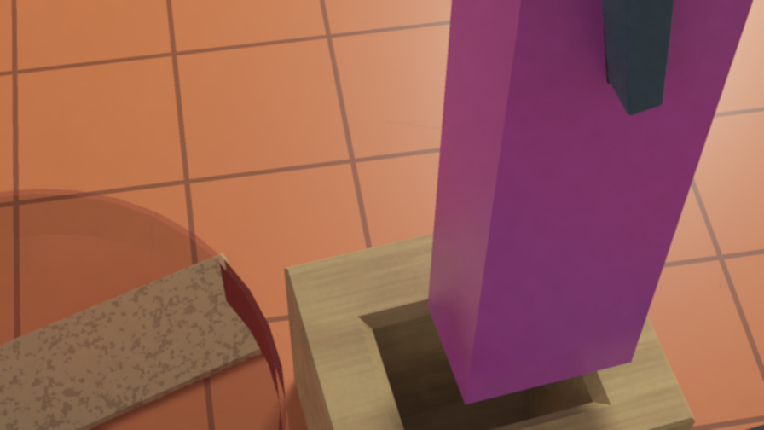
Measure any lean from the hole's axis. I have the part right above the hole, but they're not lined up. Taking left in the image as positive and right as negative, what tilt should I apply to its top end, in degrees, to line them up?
-2°
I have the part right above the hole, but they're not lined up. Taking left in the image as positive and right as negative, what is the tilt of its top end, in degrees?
2°
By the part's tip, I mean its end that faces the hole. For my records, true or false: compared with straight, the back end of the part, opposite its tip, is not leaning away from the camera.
False
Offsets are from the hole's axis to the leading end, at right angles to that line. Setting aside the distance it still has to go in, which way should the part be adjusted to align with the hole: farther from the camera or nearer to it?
Nearer
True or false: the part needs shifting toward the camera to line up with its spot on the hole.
True
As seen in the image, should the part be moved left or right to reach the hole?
Left
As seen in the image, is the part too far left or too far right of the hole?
Too far right
